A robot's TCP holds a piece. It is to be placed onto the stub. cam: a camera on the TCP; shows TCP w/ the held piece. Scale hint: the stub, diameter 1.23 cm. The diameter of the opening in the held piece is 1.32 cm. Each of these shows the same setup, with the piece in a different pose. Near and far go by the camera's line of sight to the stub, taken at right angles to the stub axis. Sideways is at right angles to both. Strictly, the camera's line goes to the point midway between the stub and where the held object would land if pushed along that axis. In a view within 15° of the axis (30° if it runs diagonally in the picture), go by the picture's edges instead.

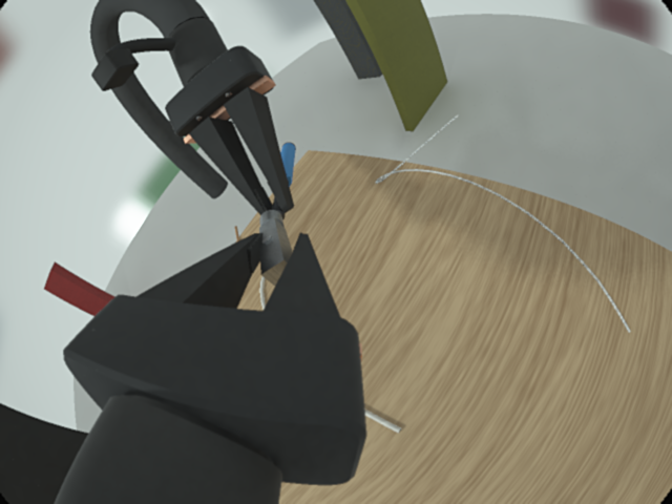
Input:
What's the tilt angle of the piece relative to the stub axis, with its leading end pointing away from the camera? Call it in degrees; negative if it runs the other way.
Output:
6
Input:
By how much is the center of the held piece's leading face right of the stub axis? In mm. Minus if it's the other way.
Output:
-5.3
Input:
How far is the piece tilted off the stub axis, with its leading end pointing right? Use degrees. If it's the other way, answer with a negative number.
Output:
-10
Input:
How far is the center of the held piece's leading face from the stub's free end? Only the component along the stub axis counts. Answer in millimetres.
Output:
7.4 mm

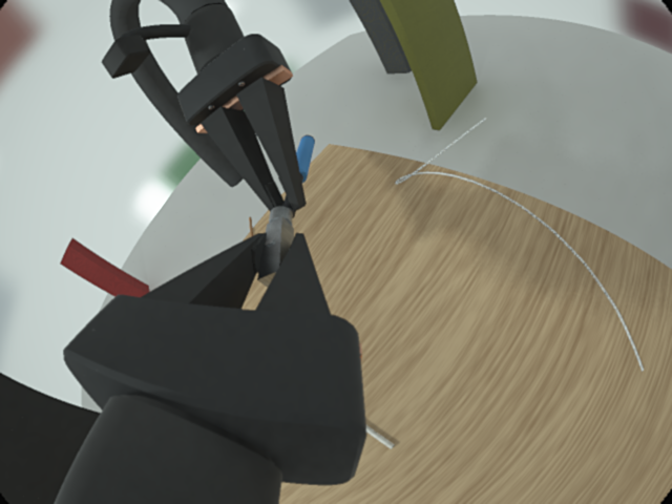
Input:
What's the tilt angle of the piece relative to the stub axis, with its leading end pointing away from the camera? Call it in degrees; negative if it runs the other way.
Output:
-1
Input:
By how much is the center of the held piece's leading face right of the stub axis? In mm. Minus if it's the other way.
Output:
-5.1
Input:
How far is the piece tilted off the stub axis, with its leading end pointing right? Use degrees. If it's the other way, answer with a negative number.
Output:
-7
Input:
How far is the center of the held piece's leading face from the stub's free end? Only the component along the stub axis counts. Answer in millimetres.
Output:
1.3 mm

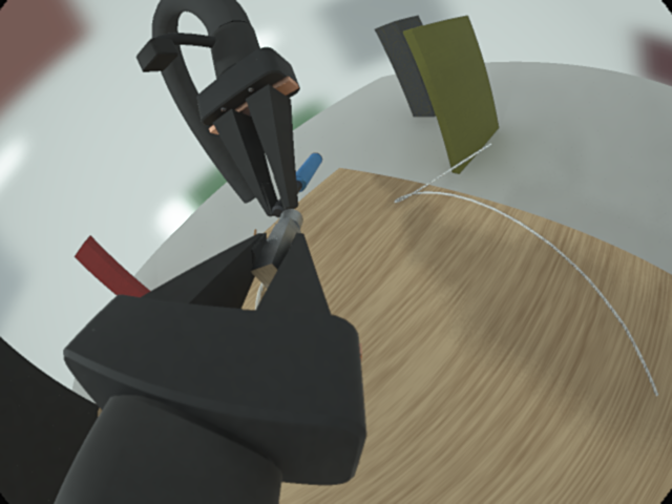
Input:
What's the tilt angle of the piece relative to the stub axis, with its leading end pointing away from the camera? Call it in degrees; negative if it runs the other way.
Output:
-3
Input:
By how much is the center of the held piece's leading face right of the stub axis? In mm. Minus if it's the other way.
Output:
12.6
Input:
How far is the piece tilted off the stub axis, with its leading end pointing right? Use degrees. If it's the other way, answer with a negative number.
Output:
-5
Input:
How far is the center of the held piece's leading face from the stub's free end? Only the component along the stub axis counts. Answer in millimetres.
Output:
6.0 mm

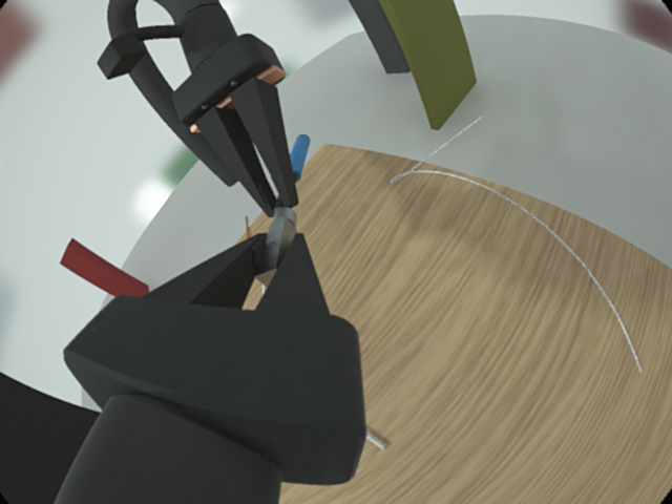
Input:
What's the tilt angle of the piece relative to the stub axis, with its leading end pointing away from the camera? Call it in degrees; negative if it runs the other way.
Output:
1
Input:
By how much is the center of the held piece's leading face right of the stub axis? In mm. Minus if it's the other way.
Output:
5.1
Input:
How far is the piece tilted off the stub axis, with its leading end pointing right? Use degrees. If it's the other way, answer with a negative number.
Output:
-2
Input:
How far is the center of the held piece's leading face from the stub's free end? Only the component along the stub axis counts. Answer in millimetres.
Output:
1.0 mm

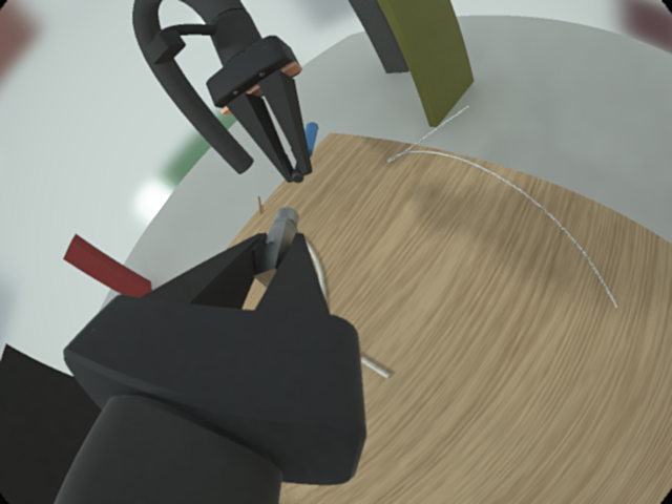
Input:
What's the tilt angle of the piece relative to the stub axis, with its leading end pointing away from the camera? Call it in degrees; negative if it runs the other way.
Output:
0
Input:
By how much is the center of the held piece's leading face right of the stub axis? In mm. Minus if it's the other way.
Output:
0.0
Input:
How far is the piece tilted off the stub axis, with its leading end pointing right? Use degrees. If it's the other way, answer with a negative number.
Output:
0
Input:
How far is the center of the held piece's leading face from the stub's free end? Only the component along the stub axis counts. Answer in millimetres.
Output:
60.8 mm

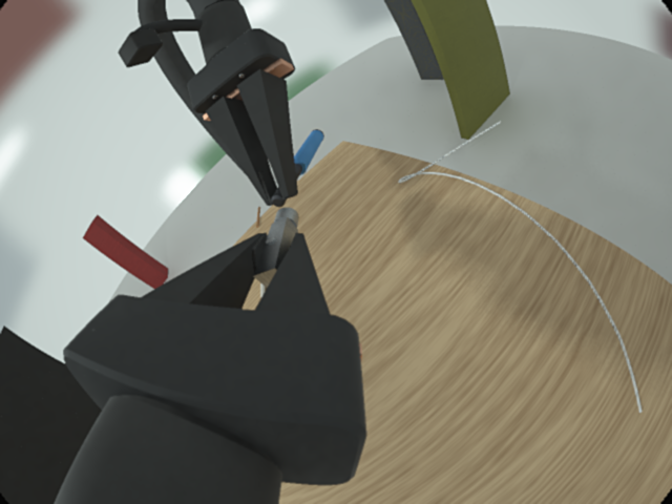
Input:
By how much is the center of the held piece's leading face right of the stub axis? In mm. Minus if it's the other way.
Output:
13.0
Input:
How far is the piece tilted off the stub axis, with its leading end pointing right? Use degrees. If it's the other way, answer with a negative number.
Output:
-7
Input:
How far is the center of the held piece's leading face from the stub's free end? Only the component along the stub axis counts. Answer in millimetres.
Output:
9.2 mm

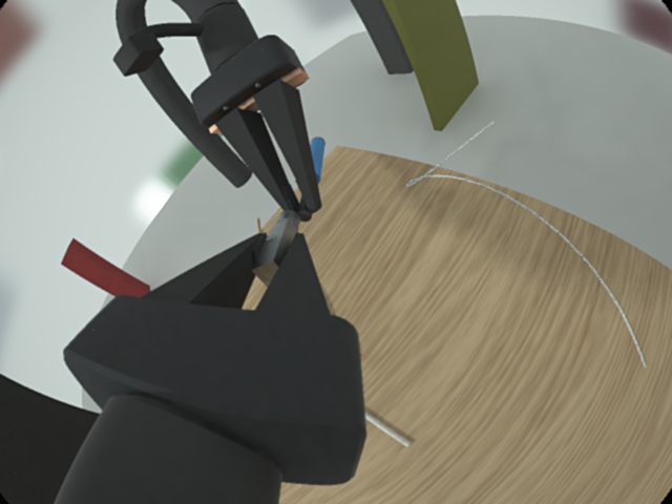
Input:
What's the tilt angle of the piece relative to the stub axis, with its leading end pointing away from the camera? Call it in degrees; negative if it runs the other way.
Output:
6
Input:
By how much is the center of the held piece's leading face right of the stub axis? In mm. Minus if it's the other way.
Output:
-11.7
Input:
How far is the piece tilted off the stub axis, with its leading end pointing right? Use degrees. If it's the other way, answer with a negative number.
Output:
3
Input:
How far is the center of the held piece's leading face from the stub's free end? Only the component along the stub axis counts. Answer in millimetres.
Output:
1.3 mm

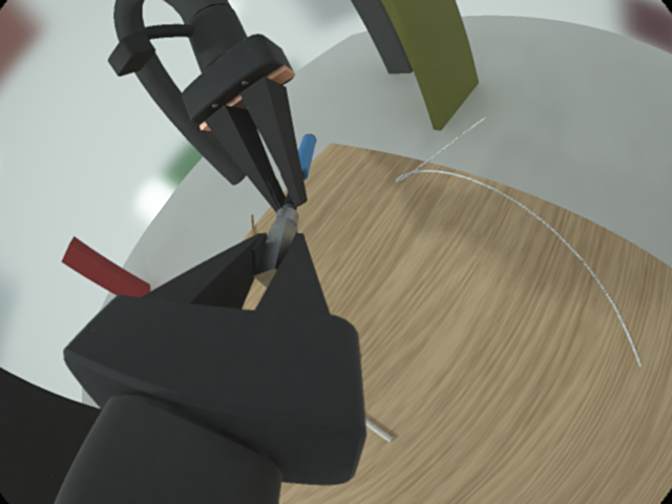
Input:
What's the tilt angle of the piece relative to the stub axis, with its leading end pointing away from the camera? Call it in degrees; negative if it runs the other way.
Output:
0
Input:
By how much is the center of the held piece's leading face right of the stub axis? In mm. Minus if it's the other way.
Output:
-0.1
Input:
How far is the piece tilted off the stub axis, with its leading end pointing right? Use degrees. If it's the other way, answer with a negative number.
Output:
0
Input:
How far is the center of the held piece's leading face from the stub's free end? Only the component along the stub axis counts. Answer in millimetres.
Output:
7.0 mm
